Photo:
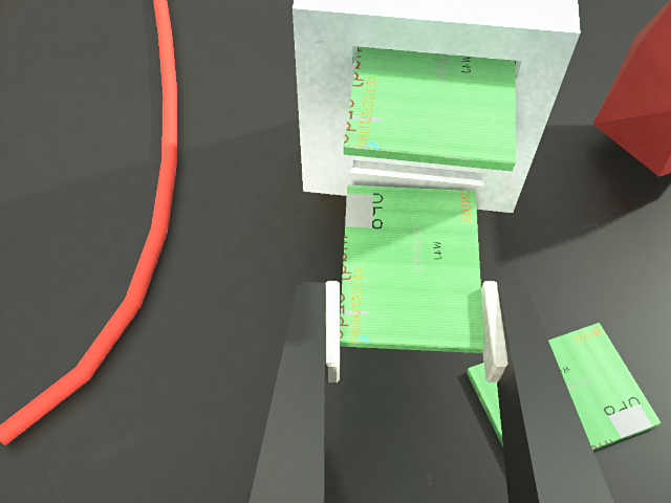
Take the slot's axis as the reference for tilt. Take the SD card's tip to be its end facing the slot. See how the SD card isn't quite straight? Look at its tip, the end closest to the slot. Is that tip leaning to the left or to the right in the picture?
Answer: Left

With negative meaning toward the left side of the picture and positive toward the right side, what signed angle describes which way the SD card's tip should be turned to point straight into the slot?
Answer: +4°

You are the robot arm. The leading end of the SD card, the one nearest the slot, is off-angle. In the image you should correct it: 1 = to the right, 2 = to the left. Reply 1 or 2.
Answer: 1

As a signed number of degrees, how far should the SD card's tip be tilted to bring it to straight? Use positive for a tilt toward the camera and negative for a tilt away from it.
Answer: -2°

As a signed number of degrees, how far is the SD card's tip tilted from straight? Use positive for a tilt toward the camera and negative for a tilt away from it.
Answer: +2°

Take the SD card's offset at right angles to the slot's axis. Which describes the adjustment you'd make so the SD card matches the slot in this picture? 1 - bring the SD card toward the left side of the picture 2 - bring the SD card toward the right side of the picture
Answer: 2

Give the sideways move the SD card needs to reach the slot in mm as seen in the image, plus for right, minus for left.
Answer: +1.0 mm

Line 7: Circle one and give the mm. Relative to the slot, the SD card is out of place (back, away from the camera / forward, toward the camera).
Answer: Back, away from the camera, 2.7 mm

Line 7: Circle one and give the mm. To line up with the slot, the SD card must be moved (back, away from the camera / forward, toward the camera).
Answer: Forward, toward the camera, 2.7 mm

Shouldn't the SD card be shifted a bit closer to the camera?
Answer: Yes
